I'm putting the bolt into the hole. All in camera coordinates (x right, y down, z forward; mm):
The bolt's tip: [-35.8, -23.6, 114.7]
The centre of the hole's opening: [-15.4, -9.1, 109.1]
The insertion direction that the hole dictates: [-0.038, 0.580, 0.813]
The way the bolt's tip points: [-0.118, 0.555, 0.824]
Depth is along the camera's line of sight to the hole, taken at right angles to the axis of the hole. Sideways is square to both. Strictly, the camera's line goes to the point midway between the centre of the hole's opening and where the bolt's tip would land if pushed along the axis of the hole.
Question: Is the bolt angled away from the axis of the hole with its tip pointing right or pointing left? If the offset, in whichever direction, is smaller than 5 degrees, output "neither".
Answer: neither
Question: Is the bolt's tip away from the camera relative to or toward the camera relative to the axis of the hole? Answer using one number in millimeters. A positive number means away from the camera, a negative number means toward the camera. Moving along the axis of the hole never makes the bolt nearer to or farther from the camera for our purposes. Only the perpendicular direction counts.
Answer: 20.1
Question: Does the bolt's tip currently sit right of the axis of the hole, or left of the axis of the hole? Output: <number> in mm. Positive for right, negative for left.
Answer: -15.6
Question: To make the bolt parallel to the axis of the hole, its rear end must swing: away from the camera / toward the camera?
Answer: away
